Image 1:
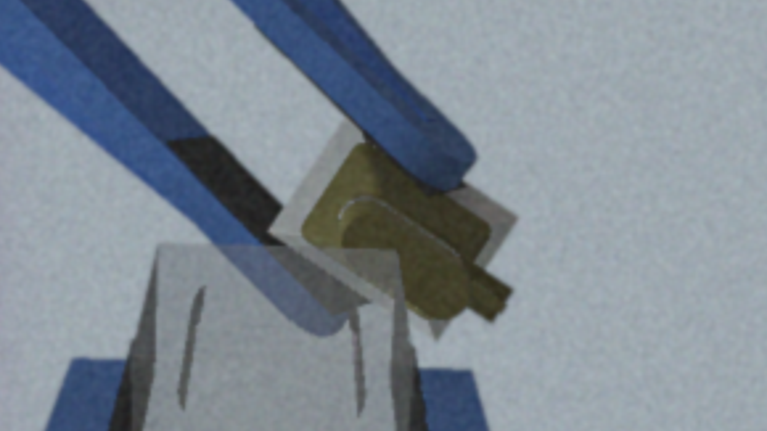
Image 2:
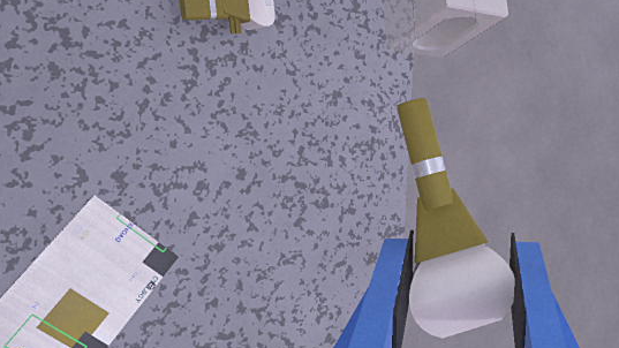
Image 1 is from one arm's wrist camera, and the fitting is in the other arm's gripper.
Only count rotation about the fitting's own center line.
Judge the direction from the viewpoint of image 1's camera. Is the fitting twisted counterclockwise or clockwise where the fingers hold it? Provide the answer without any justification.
counterclockwise
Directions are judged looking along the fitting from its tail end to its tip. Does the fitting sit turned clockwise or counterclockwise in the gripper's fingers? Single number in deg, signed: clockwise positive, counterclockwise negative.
3
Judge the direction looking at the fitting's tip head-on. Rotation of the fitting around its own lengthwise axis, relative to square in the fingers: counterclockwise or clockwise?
counterclockwise
